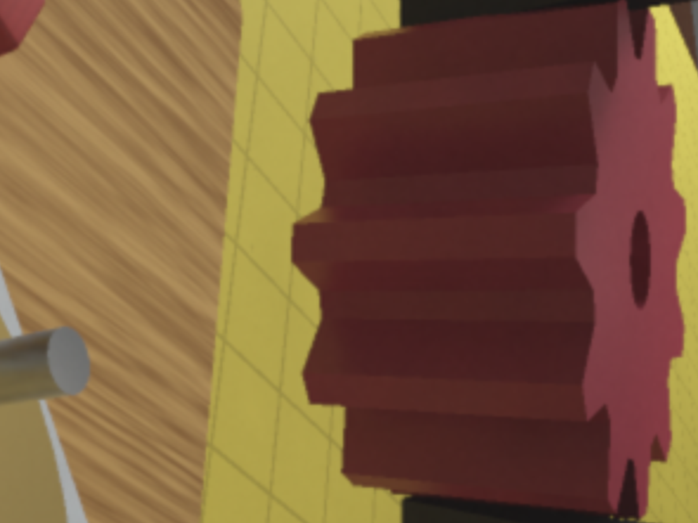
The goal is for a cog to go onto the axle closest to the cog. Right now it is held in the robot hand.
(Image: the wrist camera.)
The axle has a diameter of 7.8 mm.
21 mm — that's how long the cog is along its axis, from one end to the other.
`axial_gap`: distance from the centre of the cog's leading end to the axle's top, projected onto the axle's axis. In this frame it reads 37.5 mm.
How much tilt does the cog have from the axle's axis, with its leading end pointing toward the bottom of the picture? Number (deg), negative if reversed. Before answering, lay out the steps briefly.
Leading end at (390, 264)
20 mm back along its center line: (629, 260)
If it were straight, that would be at (624, 215)
The difference has a component of 45.2 px toward the bottom of the picture
At about 12.08 px/mm, that's 45.2 / 12.08 = 3.7 mm
Its tail end leans asin(3.7 / 20) = 11° that way, so its leading end points toward the top of the picture
=> -11

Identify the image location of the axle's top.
(69, 360)

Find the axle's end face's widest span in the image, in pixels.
69

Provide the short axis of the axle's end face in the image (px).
41

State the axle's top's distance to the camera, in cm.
13.5 cm

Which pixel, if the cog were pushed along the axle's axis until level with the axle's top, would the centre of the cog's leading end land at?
(71, 331)

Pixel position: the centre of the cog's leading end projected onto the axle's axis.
(391, 299)
